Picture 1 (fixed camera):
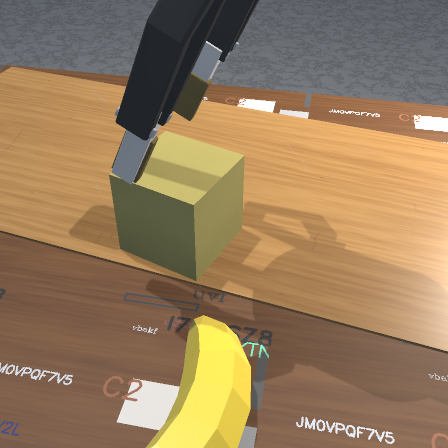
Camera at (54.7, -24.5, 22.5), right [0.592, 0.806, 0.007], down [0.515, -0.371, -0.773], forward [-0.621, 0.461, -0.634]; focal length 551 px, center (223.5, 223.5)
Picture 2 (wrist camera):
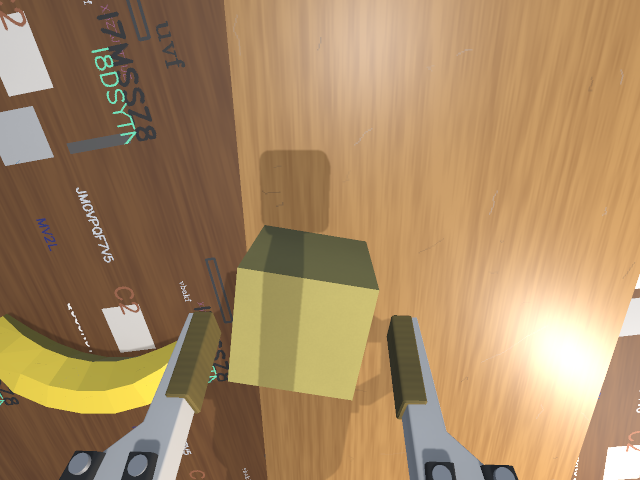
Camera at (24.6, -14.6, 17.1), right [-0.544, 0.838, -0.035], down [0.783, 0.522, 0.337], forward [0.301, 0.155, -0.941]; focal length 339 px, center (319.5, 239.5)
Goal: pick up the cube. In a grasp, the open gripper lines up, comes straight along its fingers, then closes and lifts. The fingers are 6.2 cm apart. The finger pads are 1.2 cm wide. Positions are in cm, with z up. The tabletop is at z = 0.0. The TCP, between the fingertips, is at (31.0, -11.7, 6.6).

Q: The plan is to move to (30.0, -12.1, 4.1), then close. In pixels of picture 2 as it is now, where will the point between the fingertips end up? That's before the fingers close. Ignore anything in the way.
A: (310, 268)

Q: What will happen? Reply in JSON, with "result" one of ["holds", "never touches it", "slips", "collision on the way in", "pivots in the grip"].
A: {"result": "holds"}
